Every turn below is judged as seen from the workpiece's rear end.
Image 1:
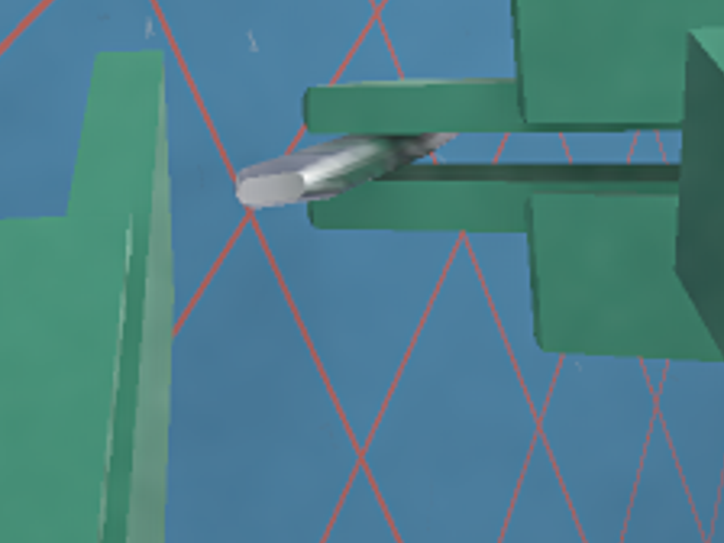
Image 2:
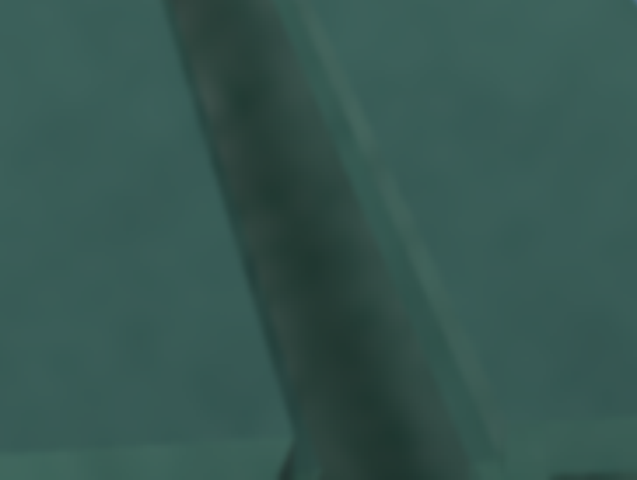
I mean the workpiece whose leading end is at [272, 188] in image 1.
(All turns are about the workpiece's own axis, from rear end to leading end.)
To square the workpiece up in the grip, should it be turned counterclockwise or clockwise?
counterclockwise
